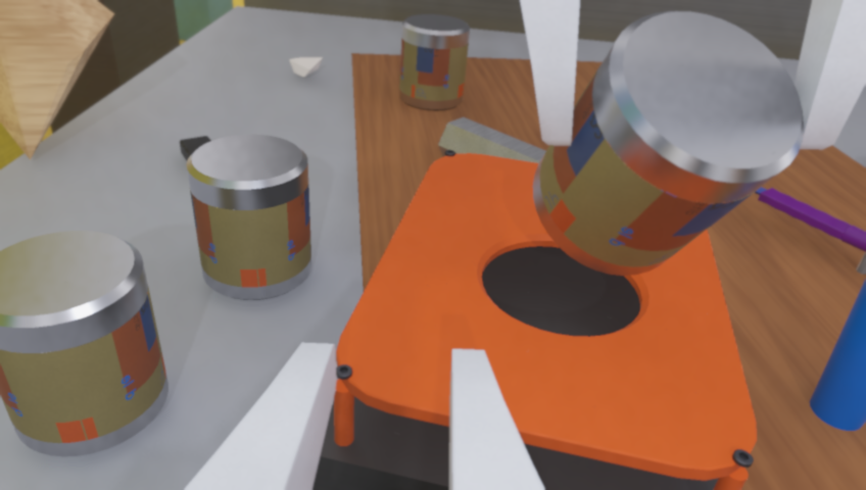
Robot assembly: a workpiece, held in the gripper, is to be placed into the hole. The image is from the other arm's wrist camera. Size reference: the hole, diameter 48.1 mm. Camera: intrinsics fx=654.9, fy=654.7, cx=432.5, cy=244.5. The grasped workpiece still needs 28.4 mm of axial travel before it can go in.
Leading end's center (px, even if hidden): [606, 204]
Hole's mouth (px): [561, 279]
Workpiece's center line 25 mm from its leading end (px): [650, 155]
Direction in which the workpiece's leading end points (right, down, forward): [-0.19, 0.42, 0.89]
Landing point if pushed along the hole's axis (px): [585, 288]
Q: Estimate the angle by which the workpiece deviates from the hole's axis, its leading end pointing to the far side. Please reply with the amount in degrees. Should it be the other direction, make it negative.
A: 28
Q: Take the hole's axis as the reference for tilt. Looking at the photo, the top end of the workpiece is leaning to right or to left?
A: right
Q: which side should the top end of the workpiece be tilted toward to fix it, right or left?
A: left
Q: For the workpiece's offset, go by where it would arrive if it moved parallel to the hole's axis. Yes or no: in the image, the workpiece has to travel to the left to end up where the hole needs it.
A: Yes
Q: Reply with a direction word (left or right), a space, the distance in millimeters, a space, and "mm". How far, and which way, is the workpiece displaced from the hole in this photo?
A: right 7.2 mm
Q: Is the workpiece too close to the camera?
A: Yes.
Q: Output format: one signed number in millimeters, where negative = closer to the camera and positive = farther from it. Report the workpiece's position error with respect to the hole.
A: -1.6
